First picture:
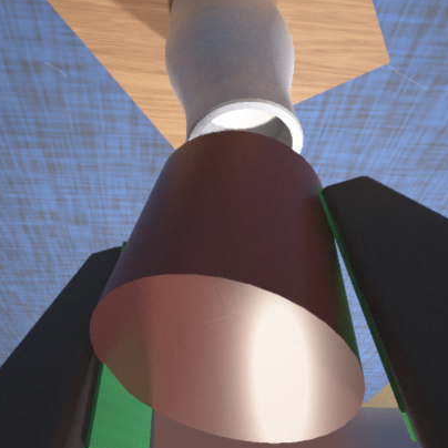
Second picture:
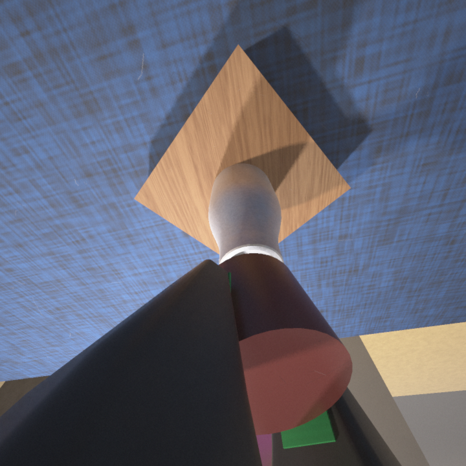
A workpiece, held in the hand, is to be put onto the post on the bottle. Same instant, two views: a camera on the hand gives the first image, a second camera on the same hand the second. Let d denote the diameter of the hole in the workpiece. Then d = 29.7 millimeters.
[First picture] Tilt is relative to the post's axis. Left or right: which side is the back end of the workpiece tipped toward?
Left
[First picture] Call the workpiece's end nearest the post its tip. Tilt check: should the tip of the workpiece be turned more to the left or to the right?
left
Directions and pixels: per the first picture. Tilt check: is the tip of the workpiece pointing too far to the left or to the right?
right
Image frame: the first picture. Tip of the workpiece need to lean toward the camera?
Yes
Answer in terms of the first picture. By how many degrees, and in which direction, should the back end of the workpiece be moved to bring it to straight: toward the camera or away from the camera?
12°, away from the camera
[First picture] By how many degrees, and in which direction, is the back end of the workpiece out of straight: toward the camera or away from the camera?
12°, toward the camera
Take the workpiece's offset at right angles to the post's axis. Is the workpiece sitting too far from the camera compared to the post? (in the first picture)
Yes
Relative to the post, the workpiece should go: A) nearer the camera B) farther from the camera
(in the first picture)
A
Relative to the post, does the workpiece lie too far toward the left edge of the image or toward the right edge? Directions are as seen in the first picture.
It lies too far toward the left edge.
